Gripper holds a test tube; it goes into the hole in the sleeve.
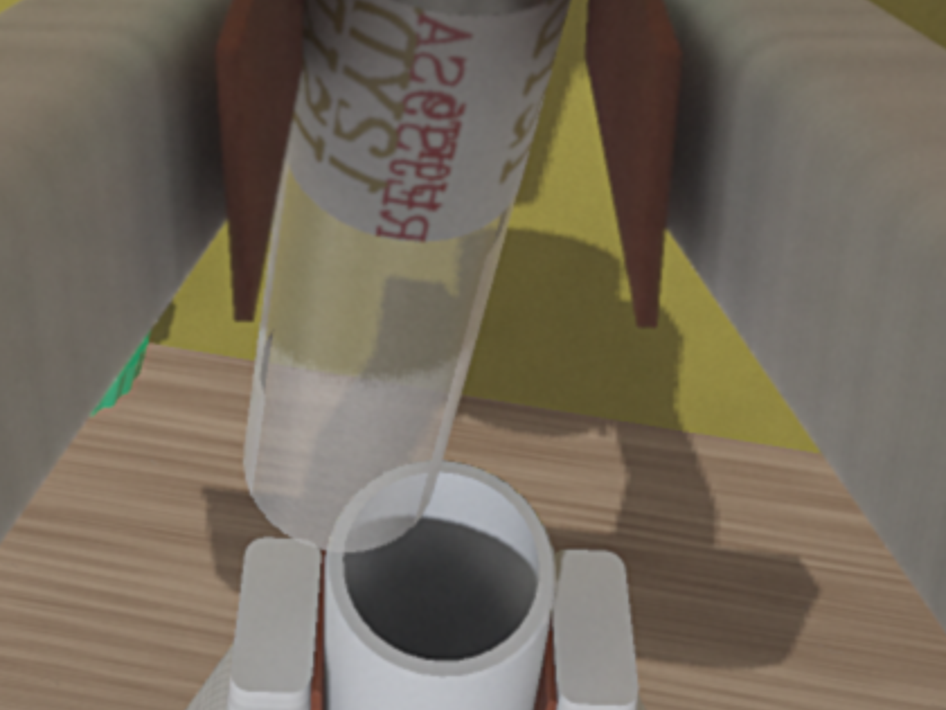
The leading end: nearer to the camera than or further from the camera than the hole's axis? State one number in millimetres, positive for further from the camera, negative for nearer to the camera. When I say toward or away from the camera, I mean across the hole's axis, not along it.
+3.0
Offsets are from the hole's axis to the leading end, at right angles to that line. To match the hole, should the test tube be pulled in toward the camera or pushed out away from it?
Pulled in
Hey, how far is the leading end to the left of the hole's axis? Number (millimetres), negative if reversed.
+12.0
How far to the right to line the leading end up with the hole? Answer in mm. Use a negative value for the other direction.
+12.0
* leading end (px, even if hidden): (340, 464)
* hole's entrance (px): (441, 561)
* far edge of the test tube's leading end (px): (346, 389)
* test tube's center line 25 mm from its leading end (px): (369, 321)
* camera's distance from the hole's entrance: 17.4 cm
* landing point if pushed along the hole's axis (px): (339, 531)
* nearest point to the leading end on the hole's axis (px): (447, 494)
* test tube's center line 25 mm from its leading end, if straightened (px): (342, 318)
